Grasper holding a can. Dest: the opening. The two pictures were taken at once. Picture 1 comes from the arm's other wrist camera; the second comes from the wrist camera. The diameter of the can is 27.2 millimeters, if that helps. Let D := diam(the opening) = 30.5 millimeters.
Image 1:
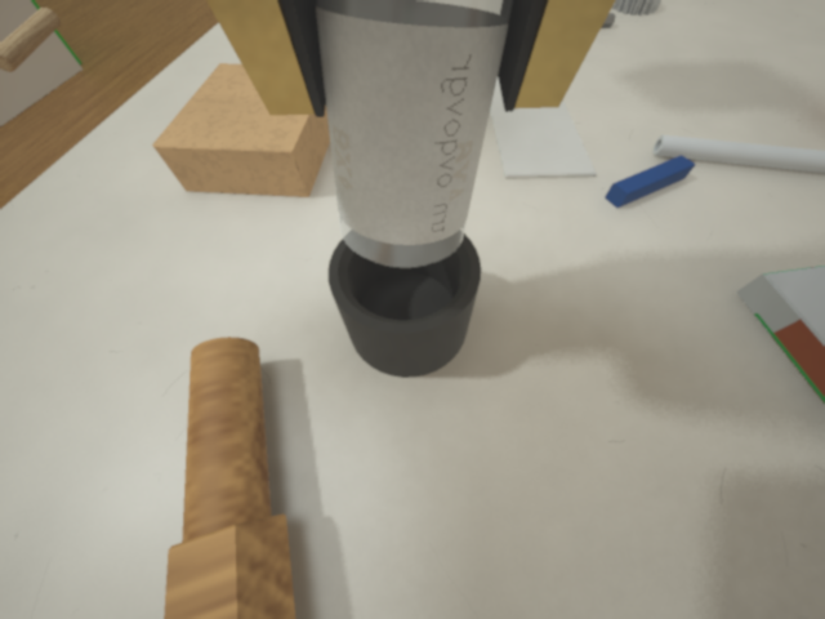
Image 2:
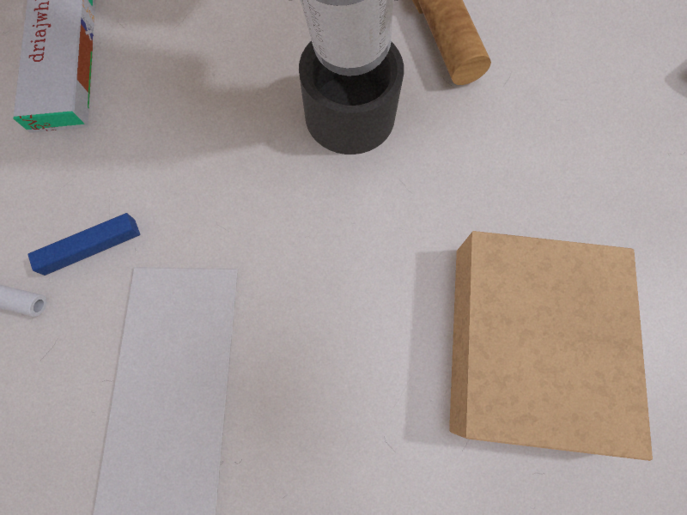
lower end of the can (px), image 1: (402, 234)
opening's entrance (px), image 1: (404, 265)
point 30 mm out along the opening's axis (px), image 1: (397, 161)
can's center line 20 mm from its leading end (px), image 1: (406, 142)
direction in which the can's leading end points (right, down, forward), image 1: [-0.07, 0.68, 0.73]
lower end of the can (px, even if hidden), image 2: (352, 41)
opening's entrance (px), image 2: (351, 67)
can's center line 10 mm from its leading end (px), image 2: (350, 23)
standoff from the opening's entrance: 12.1 mm
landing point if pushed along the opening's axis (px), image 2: (351, 66)
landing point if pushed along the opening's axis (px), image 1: (404, 267)

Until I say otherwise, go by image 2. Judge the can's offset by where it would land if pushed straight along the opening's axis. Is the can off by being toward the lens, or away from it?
Away from the lens, 0.7 mm.

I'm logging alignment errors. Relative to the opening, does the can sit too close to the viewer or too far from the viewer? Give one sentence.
It sits too far from the viewer.

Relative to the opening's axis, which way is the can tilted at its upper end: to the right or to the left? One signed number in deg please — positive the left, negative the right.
5

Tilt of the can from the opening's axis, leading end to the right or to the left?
right

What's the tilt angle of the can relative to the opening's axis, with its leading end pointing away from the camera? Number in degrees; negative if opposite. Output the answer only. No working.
12

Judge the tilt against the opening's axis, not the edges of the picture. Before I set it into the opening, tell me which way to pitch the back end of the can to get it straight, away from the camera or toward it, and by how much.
Away from the camera by 12°
